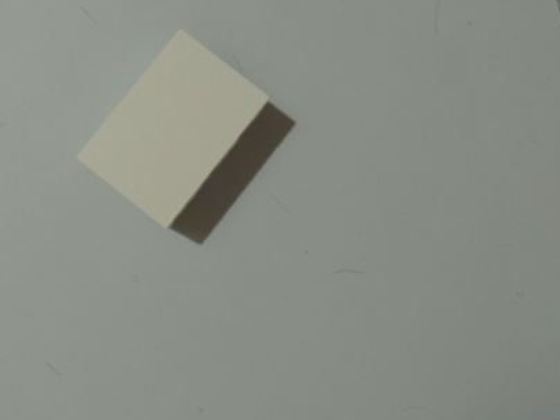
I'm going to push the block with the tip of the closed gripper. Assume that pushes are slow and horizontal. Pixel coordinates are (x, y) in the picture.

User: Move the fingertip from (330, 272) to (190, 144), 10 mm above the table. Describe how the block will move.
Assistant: It slides along with almost no turn.
